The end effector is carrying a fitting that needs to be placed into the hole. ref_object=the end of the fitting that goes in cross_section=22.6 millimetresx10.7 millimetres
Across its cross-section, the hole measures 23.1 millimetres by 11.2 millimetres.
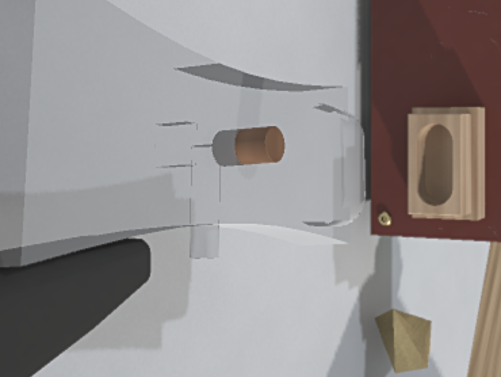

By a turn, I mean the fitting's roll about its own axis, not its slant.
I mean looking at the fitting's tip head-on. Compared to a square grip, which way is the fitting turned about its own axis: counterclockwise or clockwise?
clockwise
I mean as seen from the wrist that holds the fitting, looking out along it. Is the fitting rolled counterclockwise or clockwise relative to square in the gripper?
counterclockwise
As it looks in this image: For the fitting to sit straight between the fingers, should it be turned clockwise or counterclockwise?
clockwise
